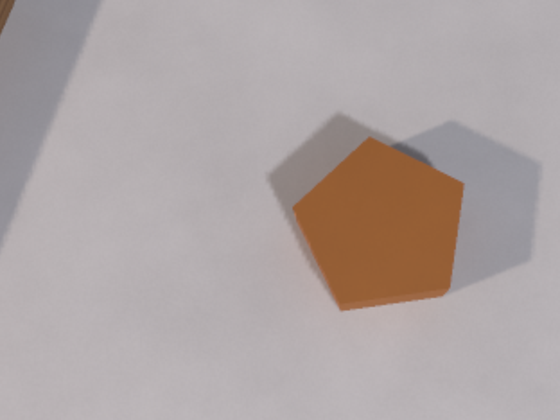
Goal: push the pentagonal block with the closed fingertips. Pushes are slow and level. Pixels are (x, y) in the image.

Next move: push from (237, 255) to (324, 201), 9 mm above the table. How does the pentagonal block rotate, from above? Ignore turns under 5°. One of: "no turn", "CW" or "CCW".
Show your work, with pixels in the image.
In the image, it goes mostly right.
The center of mass is at (381, 229).
The push's line passes above the center of mass.
Pushing right, above the center of mass, turns it clockwise.
Answer: CW
